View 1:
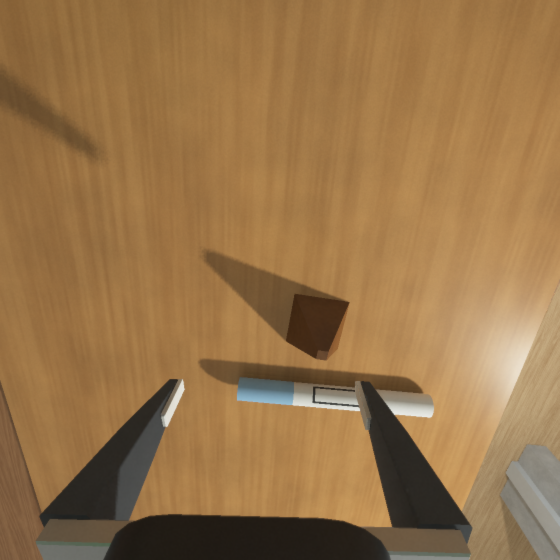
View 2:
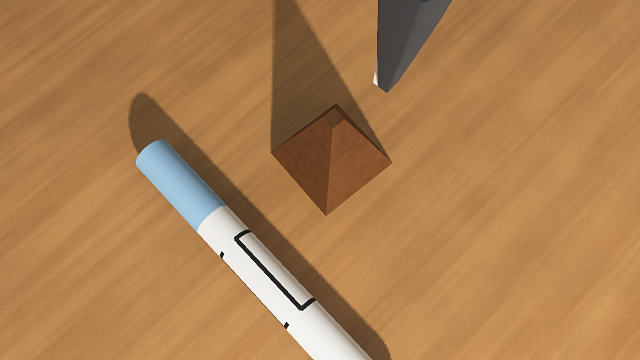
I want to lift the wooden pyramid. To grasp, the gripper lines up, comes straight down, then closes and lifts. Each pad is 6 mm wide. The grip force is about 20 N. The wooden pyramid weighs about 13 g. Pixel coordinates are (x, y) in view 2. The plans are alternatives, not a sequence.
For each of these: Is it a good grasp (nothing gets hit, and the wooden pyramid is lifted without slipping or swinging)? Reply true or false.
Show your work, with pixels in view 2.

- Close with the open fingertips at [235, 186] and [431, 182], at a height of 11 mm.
Way in: clear.
The fingers overlap it by 12 mm from their tips.
They meet a corner or a slope.
That's too steep for friction to hold.
Answer: false

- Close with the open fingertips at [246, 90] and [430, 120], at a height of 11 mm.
Way in: clear.
The fingers overlap it by 6 mm from their tips.
They meet a corner or a slope.
That's too steep for friction to hold.
Answer: false
